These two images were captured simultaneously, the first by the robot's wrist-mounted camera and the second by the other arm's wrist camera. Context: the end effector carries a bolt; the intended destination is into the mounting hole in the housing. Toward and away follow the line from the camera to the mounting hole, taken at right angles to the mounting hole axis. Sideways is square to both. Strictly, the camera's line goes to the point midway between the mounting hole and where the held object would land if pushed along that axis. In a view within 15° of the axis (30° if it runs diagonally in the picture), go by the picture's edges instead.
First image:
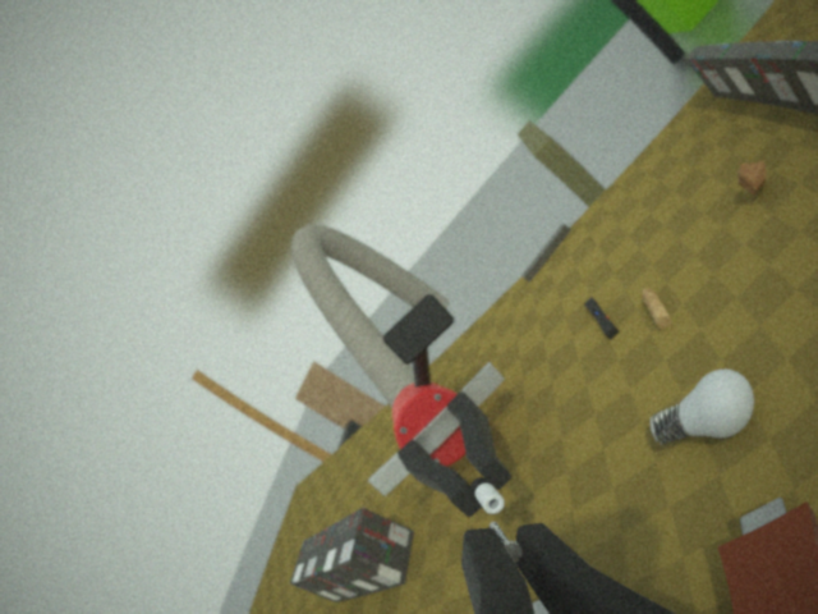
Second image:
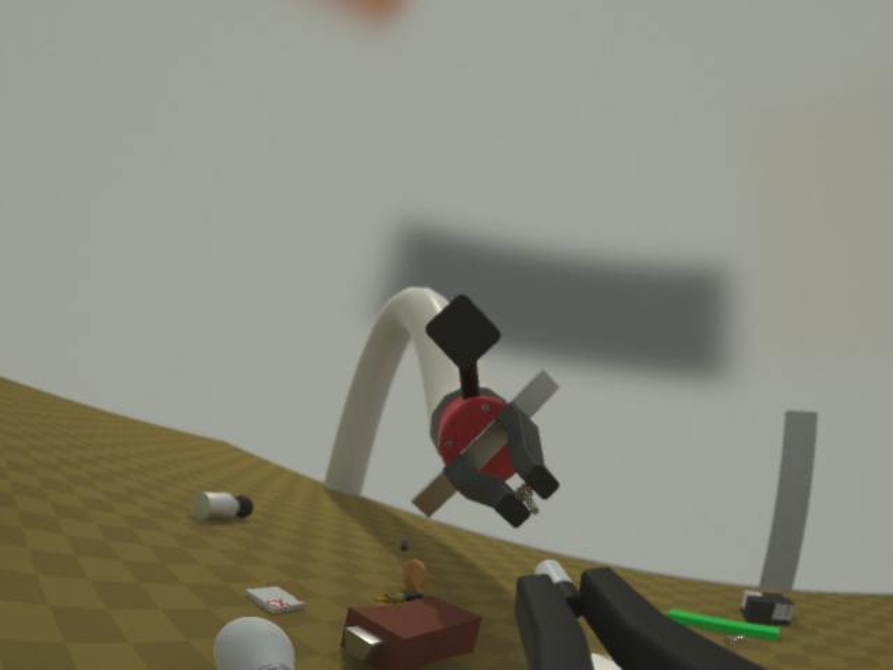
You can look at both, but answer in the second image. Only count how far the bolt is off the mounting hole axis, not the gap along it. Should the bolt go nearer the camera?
No
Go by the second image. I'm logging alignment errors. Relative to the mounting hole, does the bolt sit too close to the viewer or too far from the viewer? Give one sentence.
It sits too close to the viewer.
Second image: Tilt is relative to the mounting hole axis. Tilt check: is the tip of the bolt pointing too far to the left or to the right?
left
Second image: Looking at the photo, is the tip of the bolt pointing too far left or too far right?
It's pointing too far left.
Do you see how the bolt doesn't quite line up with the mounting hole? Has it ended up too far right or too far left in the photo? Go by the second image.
It's ended up too far right.
